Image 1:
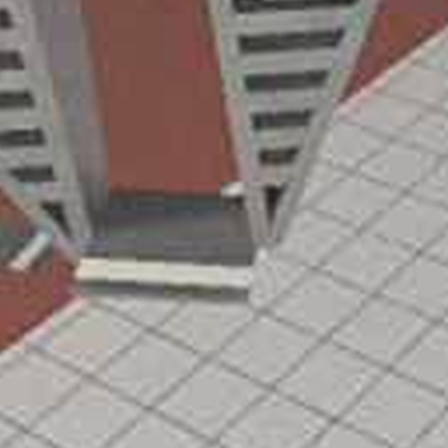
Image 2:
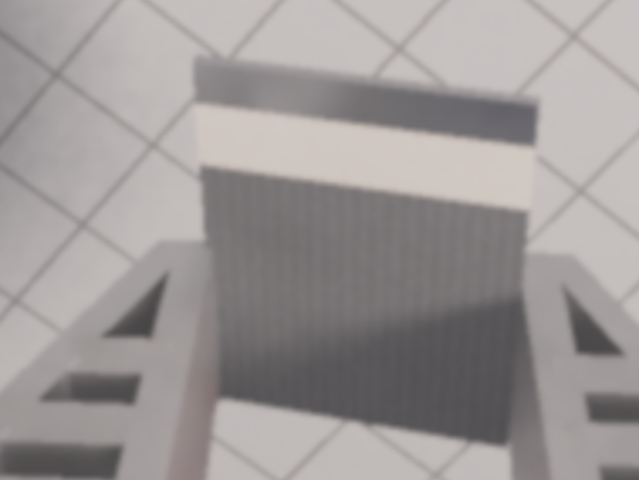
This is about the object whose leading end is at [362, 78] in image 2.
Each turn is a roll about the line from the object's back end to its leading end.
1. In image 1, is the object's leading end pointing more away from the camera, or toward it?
toward
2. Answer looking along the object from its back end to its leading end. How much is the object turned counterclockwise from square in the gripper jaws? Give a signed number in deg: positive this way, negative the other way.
+9
